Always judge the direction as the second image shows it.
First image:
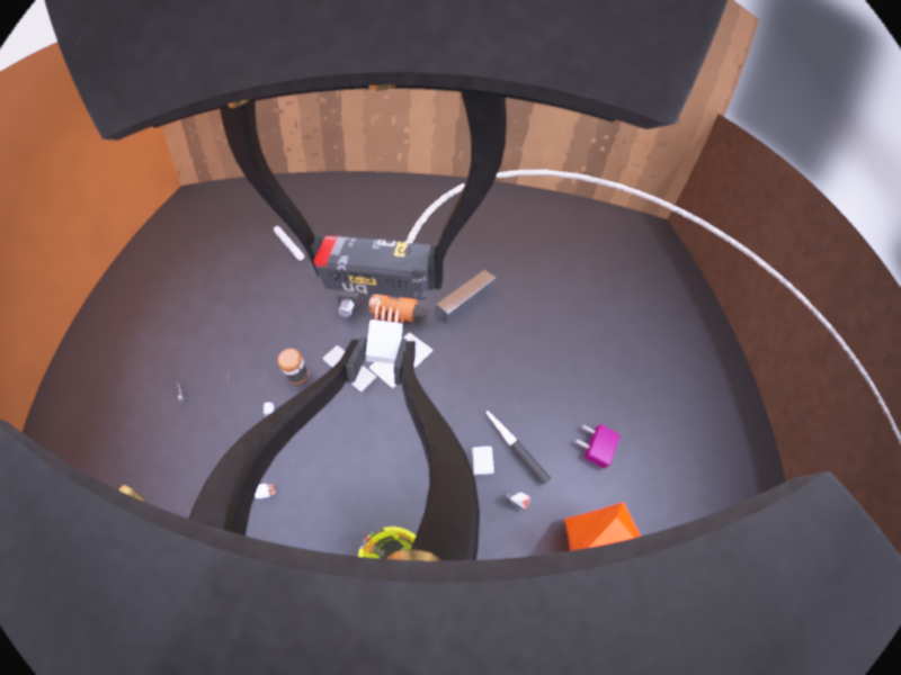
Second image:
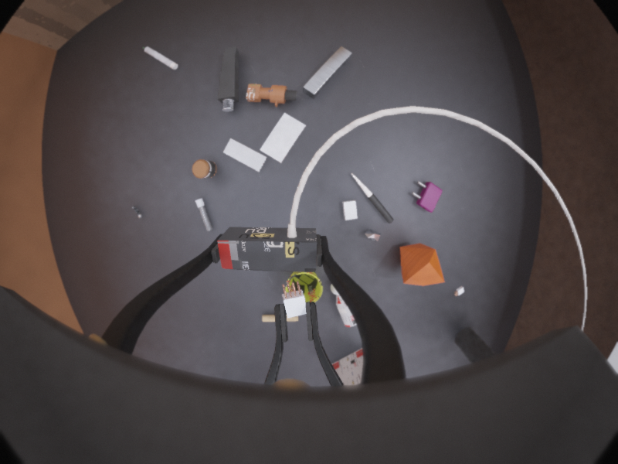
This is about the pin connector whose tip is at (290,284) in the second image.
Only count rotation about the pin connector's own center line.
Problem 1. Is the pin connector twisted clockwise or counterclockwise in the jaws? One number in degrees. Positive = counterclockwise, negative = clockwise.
+13.9

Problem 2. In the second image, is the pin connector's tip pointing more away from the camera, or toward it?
Toward
